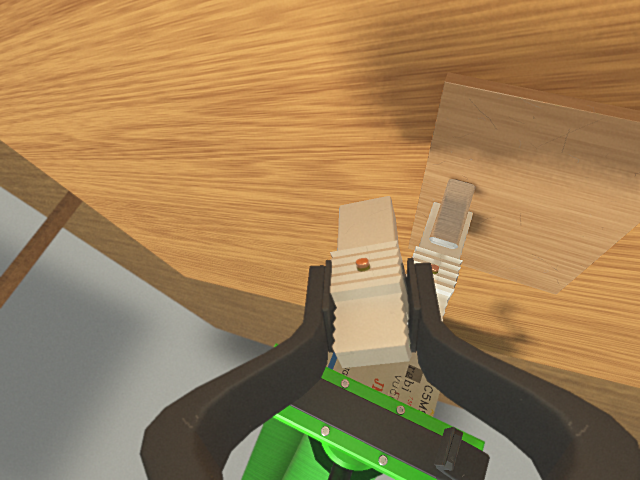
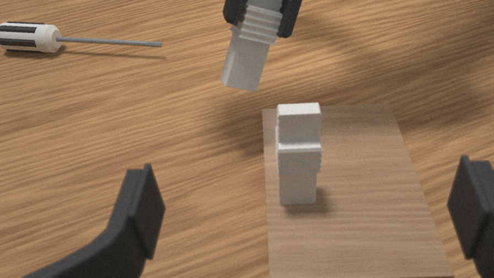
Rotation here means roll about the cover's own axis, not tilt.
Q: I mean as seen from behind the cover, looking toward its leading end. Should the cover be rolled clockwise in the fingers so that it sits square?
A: yes

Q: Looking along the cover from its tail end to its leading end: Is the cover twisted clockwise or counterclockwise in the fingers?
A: counterclockwise

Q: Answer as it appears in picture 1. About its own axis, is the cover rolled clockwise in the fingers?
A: no
